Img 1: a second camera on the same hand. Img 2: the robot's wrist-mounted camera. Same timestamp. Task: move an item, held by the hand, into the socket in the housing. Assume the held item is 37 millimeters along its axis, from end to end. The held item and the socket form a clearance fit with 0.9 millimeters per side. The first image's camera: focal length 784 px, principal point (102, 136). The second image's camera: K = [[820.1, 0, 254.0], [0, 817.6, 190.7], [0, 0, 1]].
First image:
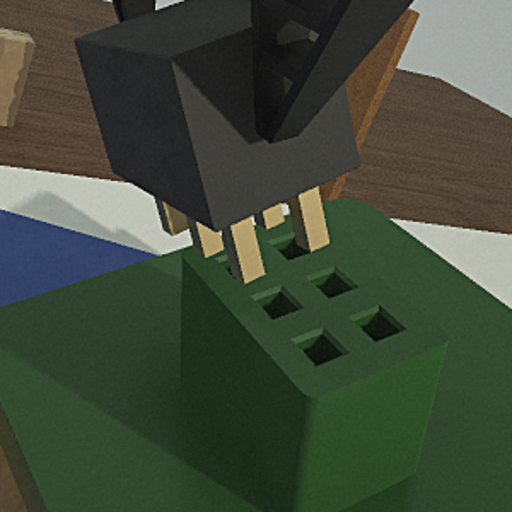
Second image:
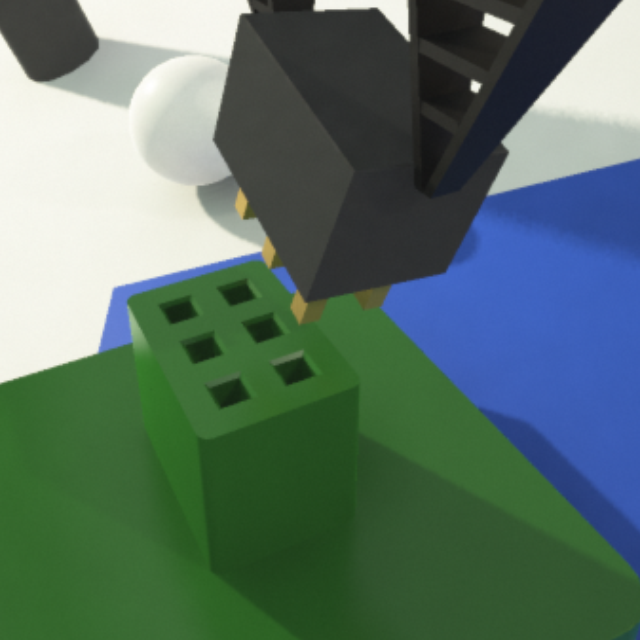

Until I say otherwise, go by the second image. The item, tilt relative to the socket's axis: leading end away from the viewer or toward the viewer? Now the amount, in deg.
Away, 12.3°

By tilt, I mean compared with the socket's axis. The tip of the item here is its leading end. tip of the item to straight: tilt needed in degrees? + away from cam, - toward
-12.3°

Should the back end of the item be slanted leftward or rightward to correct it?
It should be slanted leftward.

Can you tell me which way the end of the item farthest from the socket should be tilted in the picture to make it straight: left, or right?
Left

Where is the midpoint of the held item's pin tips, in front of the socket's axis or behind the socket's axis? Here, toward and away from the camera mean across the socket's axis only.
Behind

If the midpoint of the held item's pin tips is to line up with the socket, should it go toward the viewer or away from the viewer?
Toward

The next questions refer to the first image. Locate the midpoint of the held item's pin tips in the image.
(240, 236)

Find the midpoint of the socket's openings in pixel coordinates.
(304, 291)

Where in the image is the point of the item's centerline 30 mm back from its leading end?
(198, 66)

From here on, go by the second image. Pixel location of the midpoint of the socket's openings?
(235, 336)

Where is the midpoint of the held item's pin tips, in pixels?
(305, 254)

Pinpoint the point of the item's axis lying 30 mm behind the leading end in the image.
(353, 118)

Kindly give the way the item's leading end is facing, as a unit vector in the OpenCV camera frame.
[-0.20, 0.73, 0.65]

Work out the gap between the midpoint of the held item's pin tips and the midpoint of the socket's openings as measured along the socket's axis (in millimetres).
15 mm

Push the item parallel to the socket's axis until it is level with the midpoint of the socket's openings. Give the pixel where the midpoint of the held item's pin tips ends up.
(306, 323)

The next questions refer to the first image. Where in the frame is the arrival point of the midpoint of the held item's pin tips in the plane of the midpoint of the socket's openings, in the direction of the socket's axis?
(235, 305)

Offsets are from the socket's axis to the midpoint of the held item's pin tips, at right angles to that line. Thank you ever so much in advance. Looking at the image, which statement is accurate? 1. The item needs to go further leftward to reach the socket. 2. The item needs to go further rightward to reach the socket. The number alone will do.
2

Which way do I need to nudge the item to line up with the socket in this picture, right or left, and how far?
Right, 12 mm
